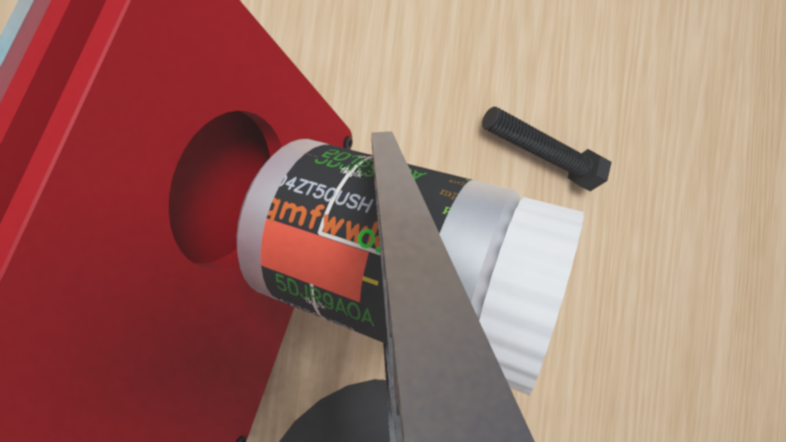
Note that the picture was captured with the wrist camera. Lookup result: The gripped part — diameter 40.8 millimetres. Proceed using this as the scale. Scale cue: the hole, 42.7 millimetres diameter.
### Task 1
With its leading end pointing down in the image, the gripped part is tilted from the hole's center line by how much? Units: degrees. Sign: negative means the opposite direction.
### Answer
-1
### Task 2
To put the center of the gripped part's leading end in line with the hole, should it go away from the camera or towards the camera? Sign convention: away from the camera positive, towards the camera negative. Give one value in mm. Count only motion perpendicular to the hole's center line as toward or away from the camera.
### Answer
-2
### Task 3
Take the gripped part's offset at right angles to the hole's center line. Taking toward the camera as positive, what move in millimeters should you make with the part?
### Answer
2 mm
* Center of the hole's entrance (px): [236, 192]
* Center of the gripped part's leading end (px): [287, 215]
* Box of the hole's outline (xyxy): [168, 110, 285, 269]
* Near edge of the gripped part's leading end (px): [242, 203]
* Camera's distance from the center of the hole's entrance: 12.5 cm
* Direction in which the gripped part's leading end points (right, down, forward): [-0.90, -0.27, 0.34]
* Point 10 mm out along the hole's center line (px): [266, 200]
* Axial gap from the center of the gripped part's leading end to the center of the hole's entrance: 16 mm
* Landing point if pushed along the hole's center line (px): [239, 201]
